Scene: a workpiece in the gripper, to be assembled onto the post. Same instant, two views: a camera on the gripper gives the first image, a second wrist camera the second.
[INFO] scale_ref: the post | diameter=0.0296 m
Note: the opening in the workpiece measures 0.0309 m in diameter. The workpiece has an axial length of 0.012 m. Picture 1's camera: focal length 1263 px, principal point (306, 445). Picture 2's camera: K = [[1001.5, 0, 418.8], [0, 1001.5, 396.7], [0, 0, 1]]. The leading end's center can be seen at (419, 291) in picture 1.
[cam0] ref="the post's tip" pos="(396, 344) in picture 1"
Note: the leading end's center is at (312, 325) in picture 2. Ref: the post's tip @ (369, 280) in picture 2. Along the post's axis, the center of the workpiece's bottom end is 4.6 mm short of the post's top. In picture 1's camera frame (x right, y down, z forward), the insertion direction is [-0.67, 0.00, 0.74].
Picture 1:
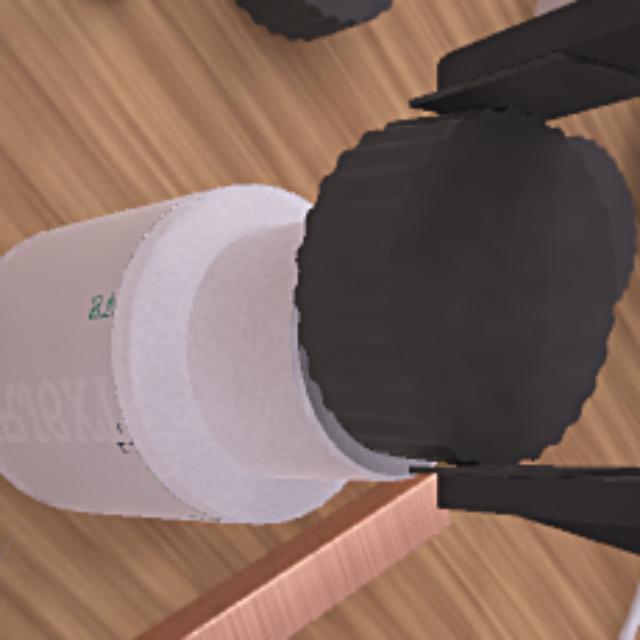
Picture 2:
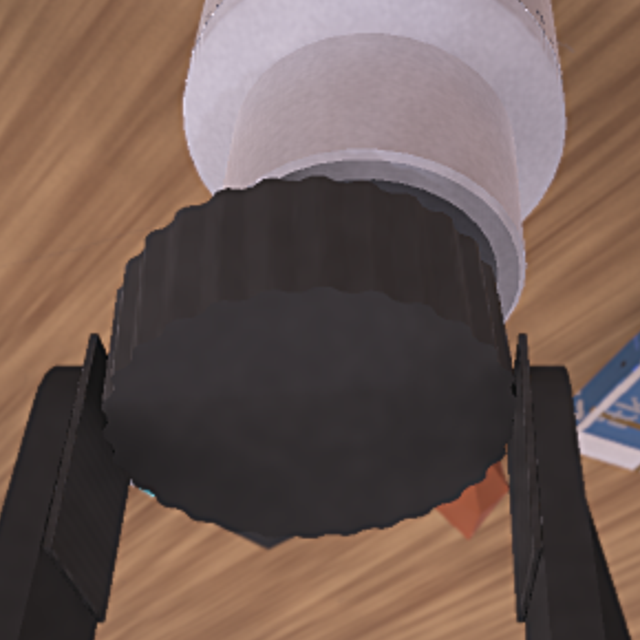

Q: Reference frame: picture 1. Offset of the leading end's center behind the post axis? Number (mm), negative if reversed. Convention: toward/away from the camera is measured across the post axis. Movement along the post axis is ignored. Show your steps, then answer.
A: Picture 1: leading end at (419, 291), post at (396, 344)
Picture 2: leading end at (312, 325), post at (369, 280)
Let g be the gap along the axis, d the offset away from picture 1's camera, and s the offset downward in picture 1
s ≈ -5.3 mm
In picture 1 it looks 2.8 mm out along the axis: 0.72 g + 0.69 d + 0.02 s = 2.8
In picture 2 it looks 4.4 mm out along the axis: 0.71 g - 0.69 d - 0.15 s = 4.4
Solving: g = 4.6 mm, d = -0.5 mm
Answer: -0.5
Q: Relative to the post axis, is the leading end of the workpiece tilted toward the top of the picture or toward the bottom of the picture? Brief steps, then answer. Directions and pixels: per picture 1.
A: Leading end at (419, 291)
10 mm back along its center line: (493, 291)
If it were straight, that would be at (494, 281)
The difference has a component of 9.5 px toward the bottom of the picture
At about 10.21 px/mm, that's 9.5 / 10.21 = 0.9 mm
Its rear end leans asin(0.9 / 10) = 5° that way, so its leading end points toward the top of the picture
Answer: Up
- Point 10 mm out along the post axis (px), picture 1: (467, 338)
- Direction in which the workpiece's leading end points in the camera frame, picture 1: [-0.67, -0.09, 0.74]
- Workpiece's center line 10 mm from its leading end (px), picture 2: (315, 410)
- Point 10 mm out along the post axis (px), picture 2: (365, 361)
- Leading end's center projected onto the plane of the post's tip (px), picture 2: (315, 290)
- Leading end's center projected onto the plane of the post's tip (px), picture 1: (387, 295)
